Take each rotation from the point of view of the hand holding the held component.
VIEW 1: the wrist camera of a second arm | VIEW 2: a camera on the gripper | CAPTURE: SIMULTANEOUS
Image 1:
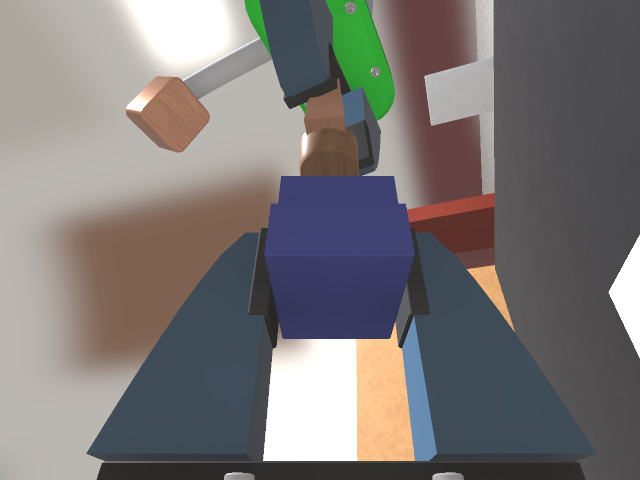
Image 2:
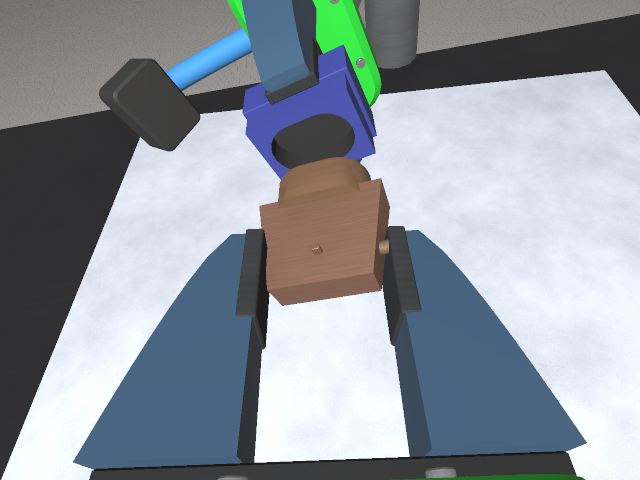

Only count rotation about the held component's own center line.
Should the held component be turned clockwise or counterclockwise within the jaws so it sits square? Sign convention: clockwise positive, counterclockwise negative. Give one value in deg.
19
